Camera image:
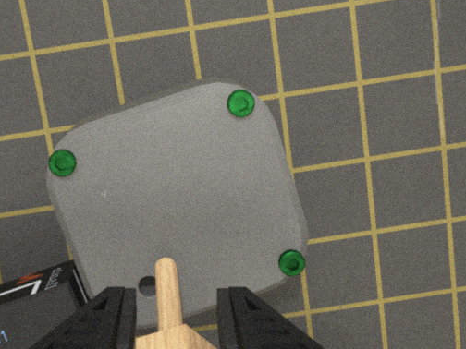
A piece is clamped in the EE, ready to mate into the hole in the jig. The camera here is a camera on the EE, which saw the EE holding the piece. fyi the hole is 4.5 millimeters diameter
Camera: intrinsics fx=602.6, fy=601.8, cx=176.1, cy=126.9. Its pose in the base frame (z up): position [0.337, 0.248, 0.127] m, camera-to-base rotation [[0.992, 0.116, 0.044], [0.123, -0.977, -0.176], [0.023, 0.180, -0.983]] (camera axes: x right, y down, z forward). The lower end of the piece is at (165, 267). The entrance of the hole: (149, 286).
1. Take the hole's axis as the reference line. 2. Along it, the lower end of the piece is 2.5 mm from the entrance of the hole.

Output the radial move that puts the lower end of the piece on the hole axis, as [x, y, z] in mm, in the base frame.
[-2.7, -5.7, 0.0]

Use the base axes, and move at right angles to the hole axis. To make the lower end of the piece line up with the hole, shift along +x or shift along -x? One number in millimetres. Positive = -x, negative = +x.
+2.7

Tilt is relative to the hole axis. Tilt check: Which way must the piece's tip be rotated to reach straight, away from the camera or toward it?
The tip must be rotated 6° away from the camera.

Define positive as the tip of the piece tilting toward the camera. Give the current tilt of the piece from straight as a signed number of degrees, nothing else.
6

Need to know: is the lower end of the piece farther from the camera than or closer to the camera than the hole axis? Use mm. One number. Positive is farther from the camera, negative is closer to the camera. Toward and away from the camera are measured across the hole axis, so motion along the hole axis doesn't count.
-5.4

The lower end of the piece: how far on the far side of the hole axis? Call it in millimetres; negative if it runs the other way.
-5.4

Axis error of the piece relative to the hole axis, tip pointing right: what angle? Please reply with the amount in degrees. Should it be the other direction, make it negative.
-2

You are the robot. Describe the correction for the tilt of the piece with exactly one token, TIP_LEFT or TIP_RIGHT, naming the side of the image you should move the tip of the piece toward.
TIP_RIGHT

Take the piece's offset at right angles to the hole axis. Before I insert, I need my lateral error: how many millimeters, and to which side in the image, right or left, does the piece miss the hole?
3.2 mm, right

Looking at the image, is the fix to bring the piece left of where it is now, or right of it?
The fix is to bring it left.

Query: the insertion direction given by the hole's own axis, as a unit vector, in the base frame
[0.00, 0.00, -1.00]

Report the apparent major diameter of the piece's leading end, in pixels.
21 px

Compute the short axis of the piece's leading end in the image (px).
19 px

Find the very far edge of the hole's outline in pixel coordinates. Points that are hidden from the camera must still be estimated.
(148, 297)

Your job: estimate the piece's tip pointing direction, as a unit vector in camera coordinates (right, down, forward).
[-0.06, -0.27, 0.96]

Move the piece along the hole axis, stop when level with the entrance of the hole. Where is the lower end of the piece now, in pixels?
(165, 262)

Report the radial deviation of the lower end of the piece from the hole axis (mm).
6.3 mm
